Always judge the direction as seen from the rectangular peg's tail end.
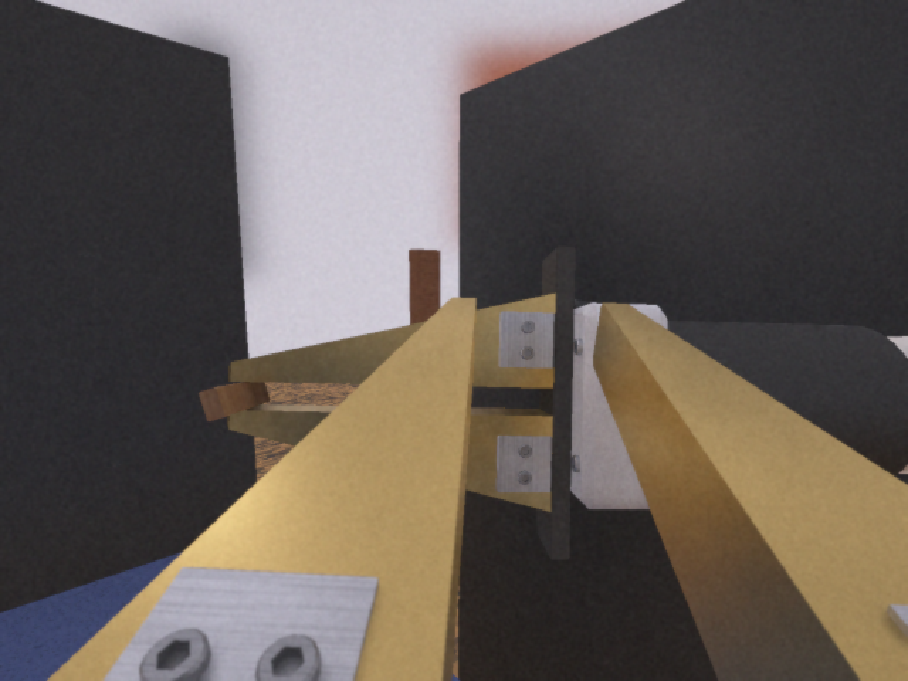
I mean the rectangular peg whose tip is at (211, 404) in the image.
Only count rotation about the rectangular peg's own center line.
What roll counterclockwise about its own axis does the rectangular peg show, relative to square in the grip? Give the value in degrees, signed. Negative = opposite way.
-18
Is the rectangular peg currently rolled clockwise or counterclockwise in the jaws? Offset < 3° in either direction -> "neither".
Clockwise
